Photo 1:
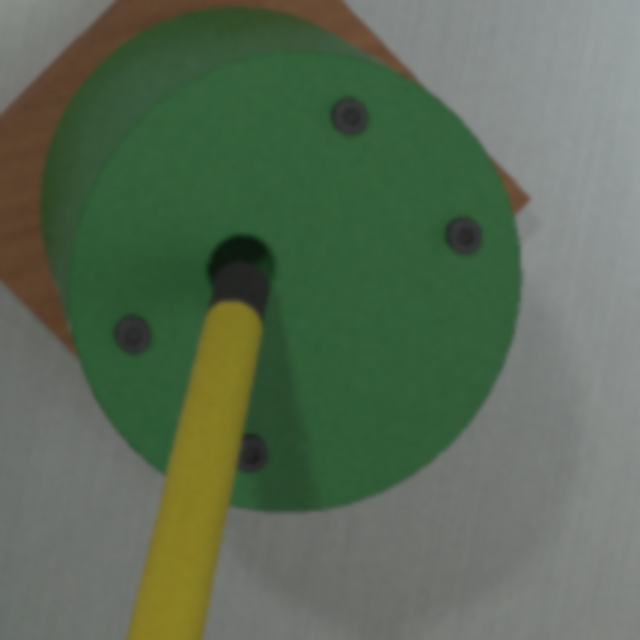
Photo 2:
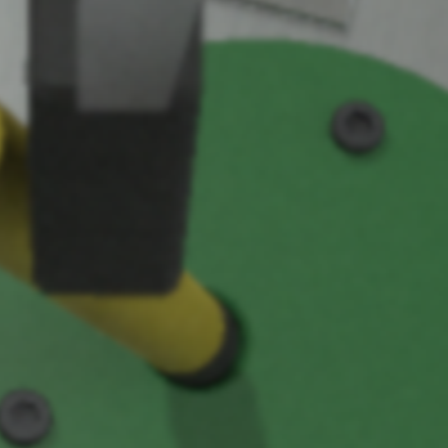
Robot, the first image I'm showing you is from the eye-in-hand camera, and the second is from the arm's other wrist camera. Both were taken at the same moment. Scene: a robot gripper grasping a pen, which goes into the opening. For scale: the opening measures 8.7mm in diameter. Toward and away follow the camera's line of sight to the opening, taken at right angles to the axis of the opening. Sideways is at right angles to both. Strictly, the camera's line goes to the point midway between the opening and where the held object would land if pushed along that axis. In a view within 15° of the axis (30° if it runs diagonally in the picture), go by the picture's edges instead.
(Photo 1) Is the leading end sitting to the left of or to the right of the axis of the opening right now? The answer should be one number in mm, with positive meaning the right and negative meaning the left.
0
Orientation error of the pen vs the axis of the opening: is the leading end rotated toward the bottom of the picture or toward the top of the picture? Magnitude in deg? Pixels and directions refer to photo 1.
13° up
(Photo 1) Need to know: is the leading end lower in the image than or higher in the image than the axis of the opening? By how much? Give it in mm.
1 mm lower
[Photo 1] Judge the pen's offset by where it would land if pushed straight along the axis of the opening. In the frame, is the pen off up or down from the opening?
down
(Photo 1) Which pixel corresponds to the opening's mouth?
[242, 269]
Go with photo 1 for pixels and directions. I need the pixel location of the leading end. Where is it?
[242, 283]
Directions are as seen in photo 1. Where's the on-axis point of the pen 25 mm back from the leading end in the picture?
[219, 386]
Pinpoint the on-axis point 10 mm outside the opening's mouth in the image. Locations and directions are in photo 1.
[256, 289]
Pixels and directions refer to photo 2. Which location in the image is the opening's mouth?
[196, 339]
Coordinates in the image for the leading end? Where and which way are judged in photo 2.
[196, 341]
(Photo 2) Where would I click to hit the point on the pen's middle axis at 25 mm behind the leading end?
[154, 309]
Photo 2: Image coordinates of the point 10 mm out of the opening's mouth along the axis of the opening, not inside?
[215, 299]
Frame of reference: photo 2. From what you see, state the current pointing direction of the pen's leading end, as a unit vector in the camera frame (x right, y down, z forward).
[0.17, 0.11, 0.98]
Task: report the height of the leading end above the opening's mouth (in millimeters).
3
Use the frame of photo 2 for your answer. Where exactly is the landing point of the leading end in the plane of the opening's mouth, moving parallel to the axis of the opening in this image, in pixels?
[191, 351]
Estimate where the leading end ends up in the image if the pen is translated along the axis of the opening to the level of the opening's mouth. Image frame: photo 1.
[238, 278]
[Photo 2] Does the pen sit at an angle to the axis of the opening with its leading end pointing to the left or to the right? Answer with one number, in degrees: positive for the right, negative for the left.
9
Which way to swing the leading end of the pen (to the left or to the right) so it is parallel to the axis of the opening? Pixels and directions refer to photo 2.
Left
